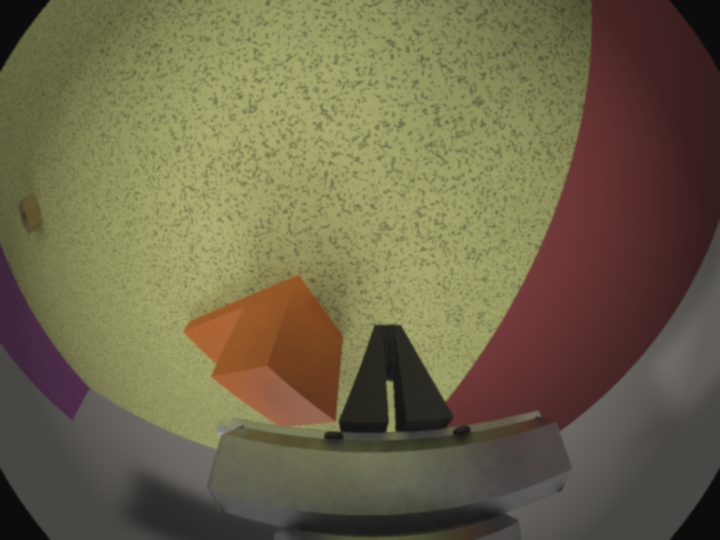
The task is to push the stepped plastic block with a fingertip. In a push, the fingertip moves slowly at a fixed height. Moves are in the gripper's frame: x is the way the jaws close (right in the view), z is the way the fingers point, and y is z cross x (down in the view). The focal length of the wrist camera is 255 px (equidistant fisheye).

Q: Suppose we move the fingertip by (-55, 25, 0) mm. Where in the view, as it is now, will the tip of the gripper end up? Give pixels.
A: (274, 362)

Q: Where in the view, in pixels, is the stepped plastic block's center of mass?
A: (270, 350)

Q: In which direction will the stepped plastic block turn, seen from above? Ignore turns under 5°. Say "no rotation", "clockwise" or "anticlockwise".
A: anticlockwise
